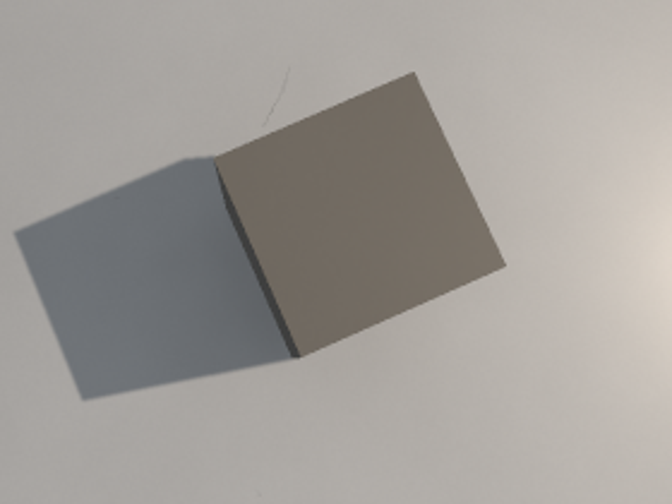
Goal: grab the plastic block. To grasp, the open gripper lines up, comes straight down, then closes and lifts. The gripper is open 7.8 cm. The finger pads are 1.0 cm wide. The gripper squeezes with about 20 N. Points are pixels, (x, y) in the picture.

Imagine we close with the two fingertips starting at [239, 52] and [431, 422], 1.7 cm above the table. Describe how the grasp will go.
It's held firmly, and lifts cleanly.
